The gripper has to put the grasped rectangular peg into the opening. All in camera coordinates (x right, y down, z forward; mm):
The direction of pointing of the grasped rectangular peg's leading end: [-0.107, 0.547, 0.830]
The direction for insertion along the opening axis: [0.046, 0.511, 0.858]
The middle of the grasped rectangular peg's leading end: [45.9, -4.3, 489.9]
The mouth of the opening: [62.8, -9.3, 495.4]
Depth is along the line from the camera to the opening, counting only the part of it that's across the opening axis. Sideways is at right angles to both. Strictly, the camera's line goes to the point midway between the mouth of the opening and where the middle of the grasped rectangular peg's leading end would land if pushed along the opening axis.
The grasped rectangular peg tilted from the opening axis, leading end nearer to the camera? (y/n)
Yes
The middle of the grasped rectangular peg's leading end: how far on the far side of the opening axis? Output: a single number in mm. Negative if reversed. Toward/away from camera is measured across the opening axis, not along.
-9.3
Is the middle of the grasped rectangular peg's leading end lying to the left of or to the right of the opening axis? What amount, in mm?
15.7 mm left
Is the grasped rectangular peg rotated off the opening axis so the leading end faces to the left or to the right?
Left
